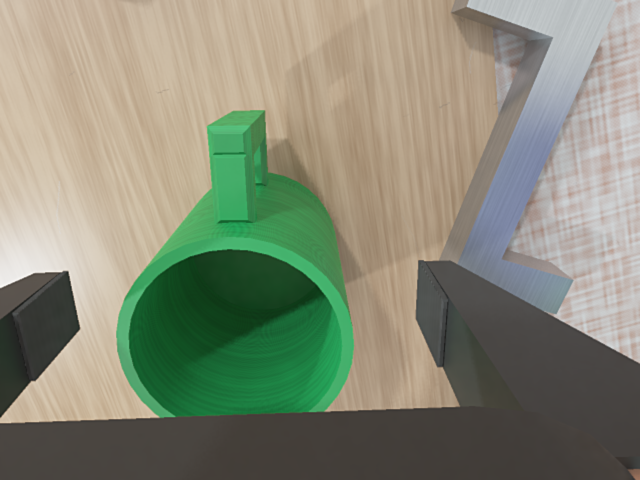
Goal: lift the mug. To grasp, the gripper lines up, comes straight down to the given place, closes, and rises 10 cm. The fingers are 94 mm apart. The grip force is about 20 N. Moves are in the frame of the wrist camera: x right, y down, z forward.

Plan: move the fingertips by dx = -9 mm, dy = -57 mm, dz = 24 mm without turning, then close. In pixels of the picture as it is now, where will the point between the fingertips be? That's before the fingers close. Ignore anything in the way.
[231, 112]

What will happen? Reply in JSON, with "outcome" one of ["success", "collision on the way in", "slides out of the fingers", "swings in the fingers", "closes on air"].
{"outcome": "success"}
